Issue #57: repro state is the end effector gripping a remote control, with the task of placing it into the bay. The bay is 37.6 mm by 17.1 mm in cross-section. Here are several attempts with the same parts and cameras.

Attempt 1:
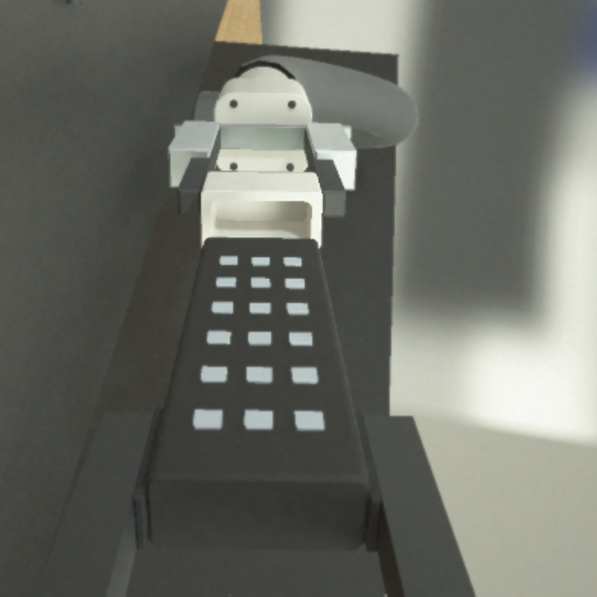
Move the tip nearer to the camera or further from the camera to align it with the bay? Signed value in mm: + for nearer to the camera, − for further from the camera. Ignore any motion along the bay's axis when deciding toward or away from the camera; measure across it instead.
0.0
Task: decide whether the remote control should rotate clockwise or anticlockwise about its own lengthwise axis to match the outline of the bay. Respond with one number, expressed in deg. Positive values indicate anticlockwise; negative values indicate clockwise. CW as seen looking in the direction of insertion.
0.0
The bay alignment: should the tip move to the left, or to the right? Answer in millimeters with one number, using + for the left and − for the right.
0.0

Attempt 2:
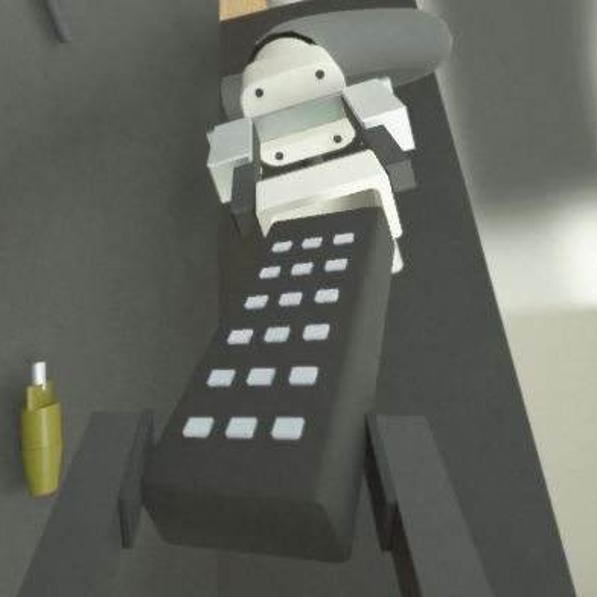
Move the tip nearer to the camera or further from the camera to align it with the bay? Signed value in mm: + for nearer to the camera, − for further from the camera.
-3.6
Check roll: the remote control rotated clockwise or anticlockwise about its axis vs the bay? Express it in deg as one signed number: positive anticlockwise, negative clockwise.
2.1
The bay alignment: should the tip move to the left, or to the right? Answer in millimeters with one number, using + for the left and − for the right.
-0.3

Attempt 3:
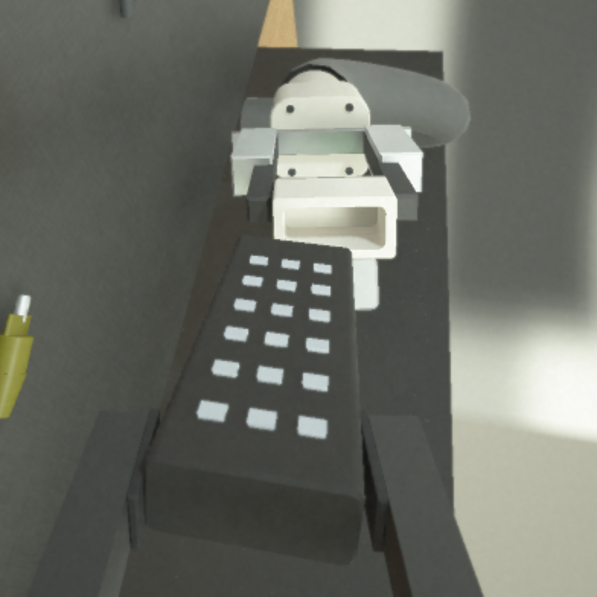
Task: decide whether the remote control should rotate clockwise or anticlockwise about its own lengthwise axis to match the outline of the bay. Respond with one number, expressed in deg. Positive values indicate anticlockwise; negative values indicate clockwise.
6.3
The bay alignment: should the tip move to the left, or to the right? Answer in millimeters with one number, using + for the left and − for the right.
-14.9

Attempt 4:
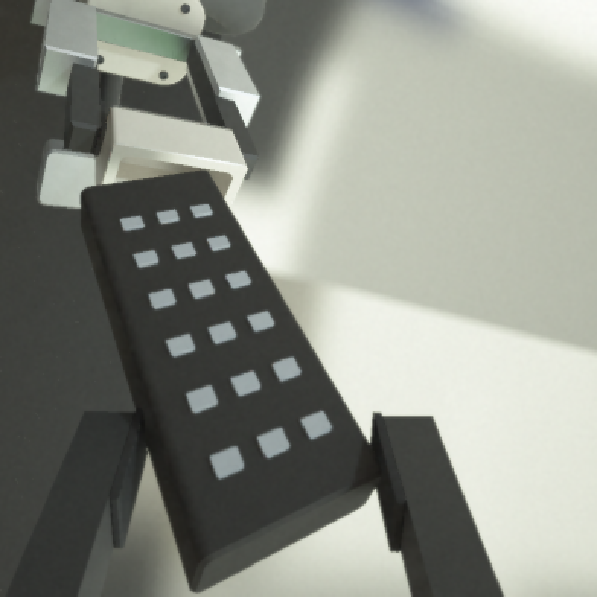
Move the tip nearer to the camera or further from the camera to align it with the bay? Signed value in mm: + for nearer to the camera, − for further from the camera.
-11.6
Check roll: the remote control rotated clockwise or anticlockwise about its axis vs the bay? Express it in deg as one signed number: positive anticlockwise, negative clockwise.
12.5
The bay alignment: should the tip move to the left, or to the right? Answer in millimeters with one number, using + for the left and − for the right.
-8.7

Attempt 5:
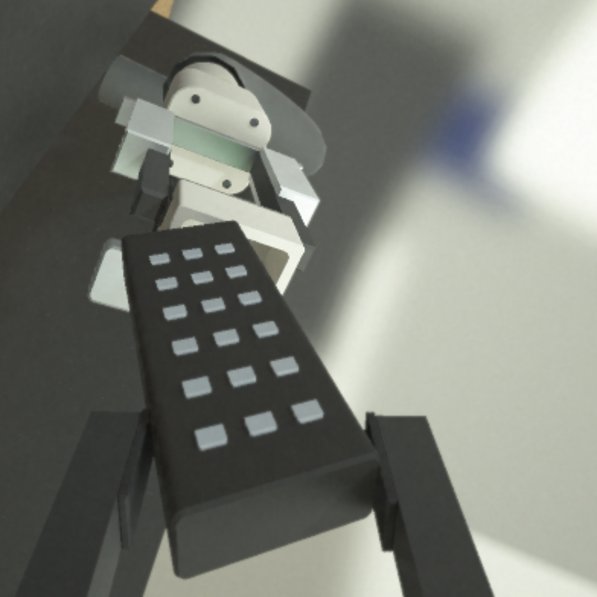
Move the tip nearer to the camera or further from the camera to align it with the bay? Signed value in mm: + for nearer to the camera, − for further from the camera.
-7.3
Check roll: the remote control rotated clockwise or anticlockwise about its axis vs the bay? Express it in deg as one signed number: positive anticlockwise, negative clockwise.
23.9
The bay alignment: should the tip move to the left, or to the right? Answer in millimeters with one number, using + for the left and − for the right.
-14.8

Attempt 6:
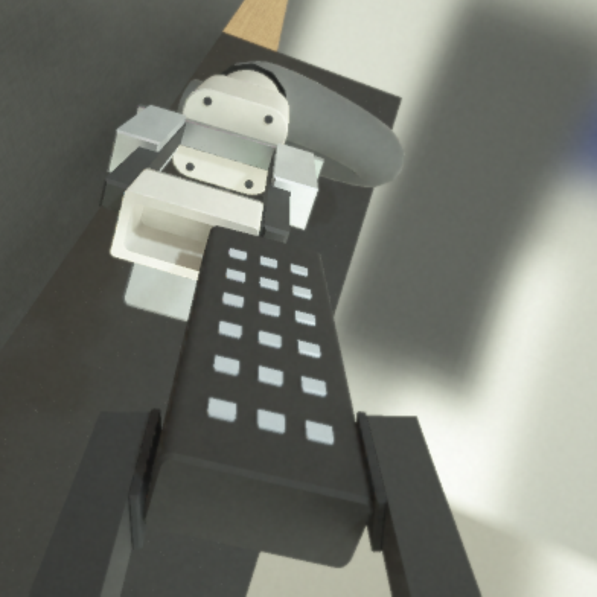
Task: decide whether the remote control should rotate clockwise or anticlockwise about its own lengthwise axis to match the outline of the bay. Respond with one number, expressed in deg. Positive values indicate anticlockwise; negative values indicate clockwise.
-0.4
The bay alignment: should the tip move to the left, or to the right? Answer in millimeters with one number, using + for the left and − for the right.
25.5
